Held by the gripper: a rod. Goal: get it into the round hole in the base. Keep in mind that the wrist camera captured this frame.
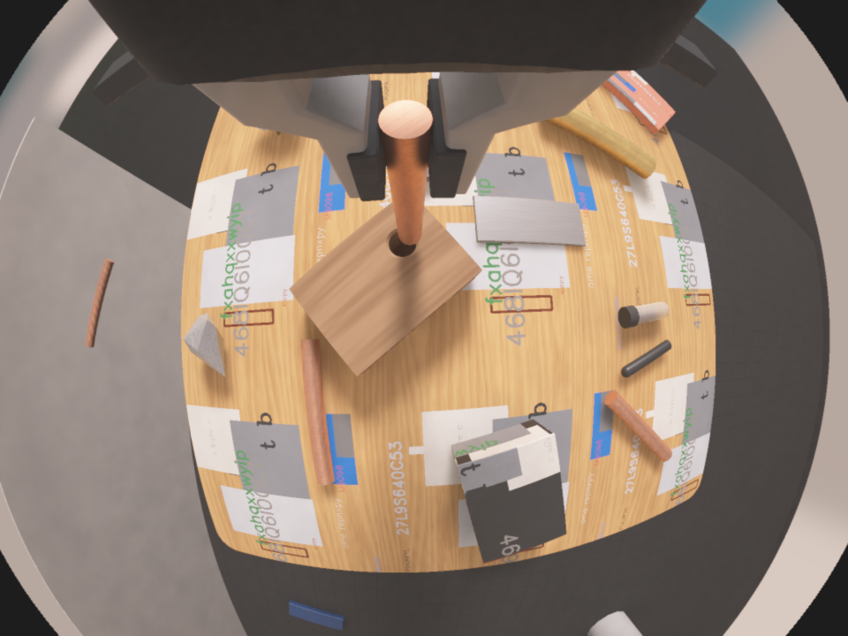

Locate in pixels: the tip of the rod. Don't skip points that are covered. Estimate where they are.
(410, 233)

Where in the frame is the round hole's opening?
(402, 242)

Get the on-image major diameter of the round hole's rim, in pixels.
28

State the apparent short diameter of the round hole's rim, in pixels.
26

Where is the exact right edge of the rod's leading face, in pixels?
(421, 232)

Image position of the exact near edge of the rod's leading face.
(411, 244)

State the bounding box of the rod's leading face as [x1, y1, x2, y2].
[398, 223, 421, 244]

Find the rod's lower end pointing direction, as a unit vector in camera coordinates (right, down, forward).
[-0.03, 0.00, 1.00]

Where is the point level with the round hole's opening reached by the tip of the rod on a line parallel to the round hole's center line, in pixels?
(410, 238)

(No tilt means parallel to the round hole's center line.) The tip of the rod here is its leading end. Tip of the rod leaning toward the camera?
No

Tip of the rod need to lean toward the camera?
Yes

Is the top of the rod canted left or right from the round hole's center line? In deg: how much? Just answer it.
0°
